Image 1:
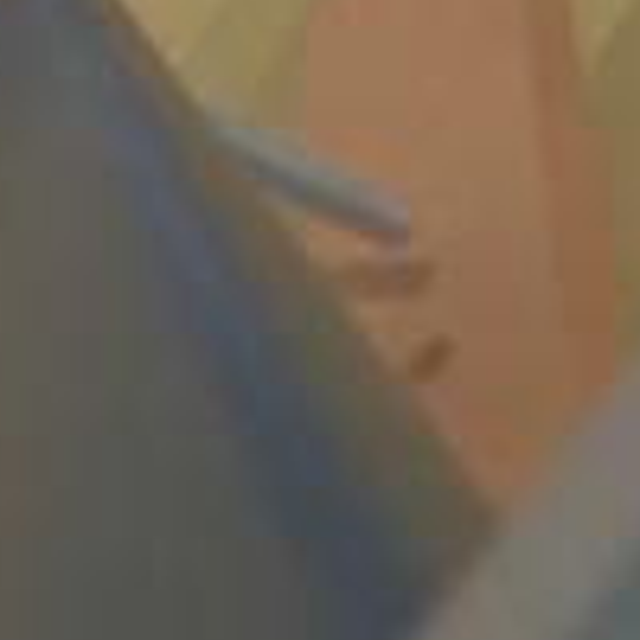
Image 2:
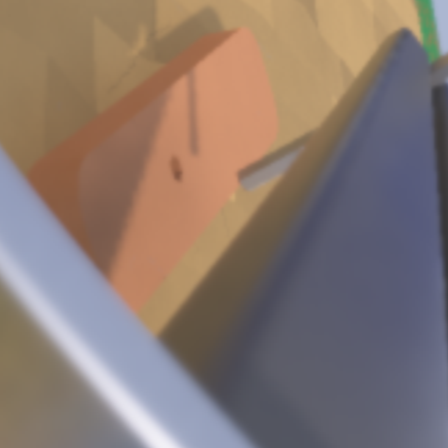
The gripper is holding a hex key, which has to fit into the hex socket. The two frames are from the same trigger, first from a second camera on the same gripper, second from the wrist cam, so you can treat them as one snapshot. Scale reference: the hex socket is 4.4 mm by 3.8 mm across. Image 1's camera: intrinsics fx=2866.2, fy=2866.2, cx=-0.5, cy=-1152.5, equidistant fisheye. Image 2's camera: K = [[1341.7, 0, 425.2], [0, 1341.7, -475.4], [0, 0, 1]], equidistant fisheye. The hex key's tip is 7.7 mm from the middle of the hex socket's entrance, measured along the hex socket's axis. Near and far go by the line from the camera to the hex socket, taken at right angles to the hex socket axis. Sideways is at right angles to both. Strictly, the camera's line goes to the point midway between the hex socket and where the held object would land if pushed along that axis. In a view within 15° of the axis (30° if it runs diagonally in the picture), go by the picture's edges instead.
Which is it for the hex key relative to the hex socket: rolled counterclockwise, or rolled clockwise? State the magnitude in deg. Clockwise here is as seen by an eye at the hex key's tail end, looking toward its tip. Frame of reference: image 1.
Unclear from this view: somewhere between 9 degrees clockwise and 28 degrees counterclockwise. I'd look again from closer, or from another side.

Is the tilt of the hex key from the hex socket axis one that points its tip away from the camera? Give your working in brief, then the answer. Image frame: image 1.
If it were straight, the hex key would be seen about 61° from end-on
It's seen about 70° from end-on
Its tail end leans 70 - 61 = 9° away from the camera, so its tip points toward the camera
So: no

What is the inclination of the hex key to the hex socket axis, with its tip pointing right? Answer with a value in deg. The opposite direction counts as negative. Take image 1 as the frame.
16

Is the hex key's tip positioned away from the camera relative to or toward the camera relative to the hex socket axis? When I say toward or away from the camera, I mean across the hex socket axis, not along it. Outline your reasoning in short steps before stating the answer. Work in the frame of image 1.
Image 1: tip at x=405, y=230, hex socket at x=427, y=362
Image 2: tip at x=242, y=181, hex socket at x=176, y=168
Let g be the gap along the axis, d the offset away from image 1's camera, and s the offset to the right in image 1
s ≈ 5.6 mm
In image 1 it looks 7.1 mm out along the axis: 0.86 g + 0.52 d - 0.01 s = 7.1
In image 2 it looks 3.6 mm across the axis (down is positive): -0.64 d + 0.77 s = 3.6
Solving: g = 7.6 mm, d = 1.1 mm
So: away
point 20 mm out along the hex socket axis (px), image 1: x=228, y=187
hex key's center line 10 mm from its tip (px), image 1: x=275, y=169
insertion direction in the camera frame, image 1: [0.68, 0.73, 0.06]
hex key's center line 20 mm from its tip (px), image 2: x=361, y=116
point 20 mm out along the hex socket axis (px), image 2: x=312, y=143
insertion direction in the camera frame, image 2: [-0.96, 0.27, 0.06]
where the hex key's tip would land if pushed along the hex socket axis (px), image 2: x=192, y=190
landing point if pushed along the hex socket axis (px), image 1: x=479, y=296
